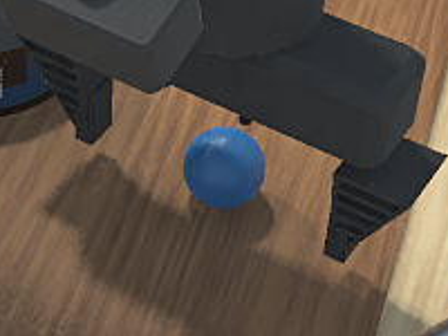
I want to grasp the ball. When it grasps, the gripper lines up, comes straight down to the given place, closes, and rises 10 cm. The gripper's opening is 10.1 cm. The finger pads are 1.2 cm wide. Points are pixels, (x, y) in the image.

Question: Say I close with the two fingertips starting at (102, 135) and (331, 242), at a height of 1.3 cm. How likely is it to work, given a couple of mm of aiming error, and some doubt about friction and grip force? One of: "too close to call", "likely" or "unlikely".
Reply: likely
